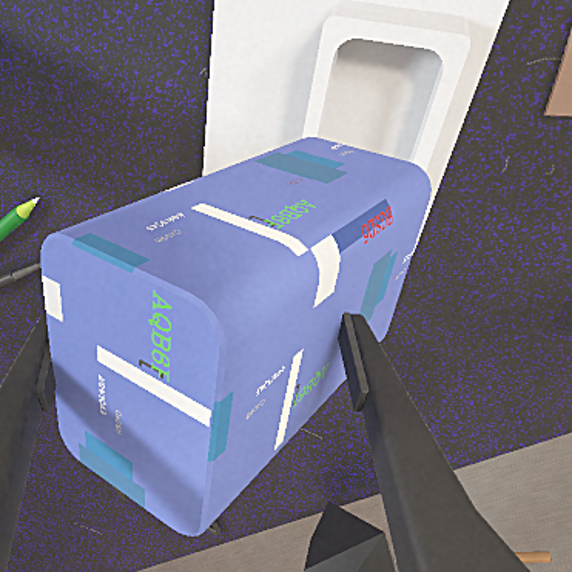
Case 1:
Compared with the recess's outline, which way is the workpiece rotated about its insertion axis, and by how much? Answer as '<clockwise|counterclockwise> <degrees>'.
counterclockwise 3
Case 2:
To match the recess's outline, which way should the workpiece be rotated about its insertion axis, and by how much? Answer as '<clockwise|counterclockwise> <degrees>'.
clockwise 3
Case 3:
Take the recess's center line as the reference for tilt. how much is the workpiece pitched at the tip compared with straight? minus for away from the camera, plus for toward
-6°
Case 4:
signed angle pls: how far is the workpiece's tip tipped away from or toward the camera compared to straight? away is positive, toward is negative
+6°
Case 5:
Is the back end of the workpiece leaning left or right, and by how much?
Left, 20°
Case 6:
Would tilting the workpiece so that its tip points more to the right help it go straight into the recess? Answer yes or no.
no
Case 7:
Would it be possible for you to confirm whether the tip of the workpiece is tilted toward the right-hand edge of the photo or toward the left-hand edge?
It is tilted toward the right-hand edge.
